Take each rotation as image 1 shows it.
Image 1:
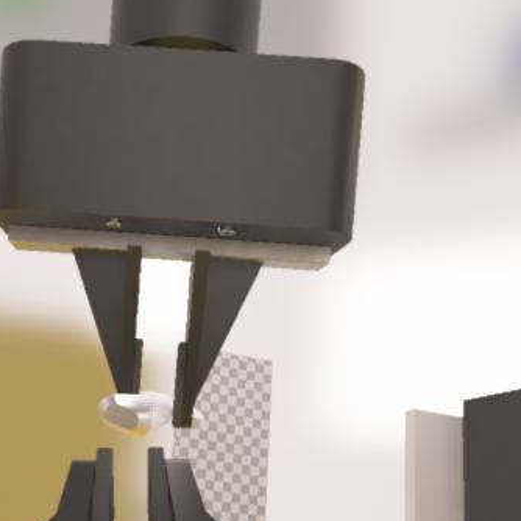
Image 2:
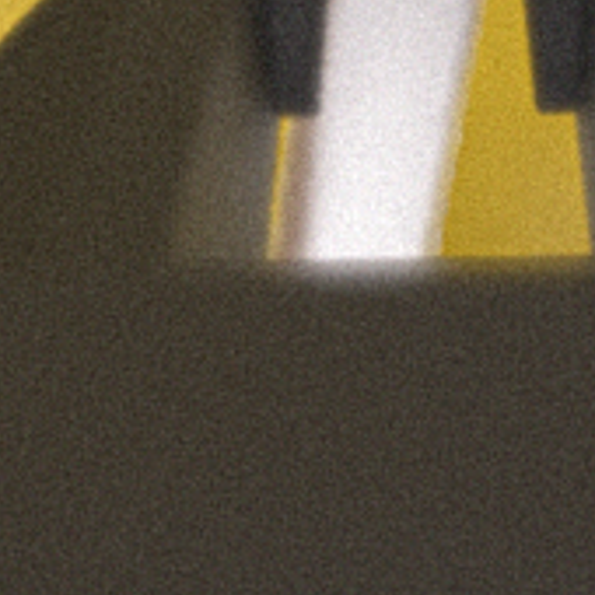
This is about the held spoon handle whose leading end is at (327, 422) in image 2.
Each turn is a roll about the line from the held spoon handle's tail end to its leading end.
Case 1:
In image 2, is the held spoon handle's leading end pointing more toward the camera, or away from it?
Away
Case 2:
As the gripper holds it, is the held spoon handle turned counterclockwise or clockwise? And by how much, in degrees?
Clockwise, 19°
